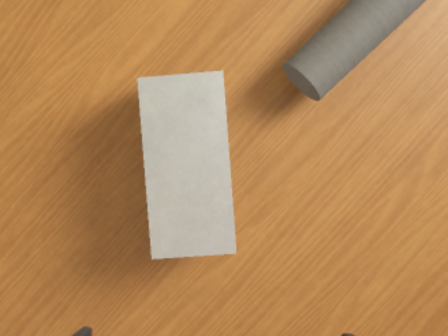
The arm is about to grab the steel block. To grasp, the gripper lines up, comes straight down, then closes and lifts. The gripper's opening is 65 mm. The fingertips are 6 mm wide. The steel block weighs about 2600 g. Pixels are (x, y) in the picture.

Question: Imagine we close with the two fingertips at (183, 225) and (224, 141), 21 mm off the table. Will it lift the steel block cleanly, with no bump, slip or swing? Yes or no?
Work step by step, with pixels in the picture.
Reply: Way in: a finger hits the steel block at (226, 137).
Answer: No
